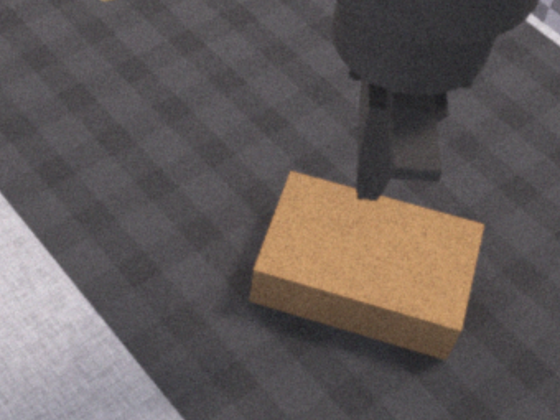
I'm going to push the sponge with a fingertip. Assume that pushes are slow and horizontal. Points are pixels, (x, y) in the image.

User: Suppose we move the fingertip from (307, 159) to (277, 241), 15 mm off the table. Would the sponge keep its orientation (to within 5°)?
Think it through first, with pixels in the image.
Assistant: In the image, it goes mostly down.
The center of mass is at (366, 262).
The push's line passes left of the center of mass.
Pushing down, left of the center of mass, turns it counterclockwise.
Answer: No.
